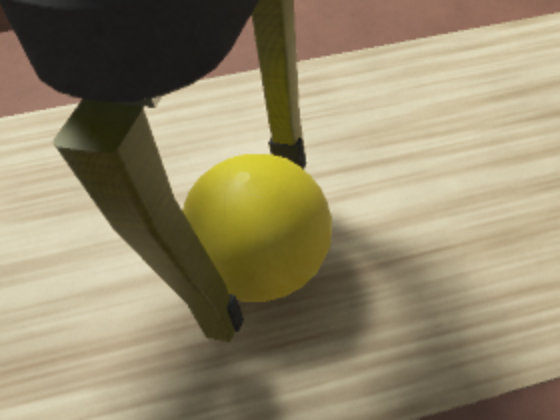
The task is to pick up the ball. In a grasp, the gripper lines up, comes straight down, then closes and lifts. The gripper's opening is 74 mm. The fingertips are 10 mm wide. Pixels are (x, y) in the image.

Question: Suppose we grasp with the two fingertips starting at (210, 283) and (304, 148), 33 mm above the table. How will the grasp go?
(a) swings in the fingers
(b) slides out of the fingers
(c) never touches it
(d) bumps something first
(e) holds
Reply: e
